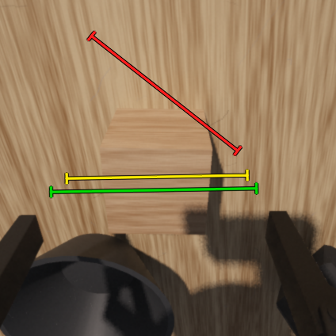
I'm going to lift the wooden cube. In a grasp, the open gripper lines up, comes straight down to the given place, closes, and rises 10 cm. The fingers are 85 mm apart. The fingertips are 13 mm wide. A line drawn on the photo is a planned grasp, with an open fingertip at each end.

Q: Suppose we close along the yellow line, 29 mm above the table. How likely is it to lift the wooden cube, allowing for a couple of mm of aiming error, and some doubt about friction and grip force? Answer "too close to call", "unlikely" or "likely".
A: likely
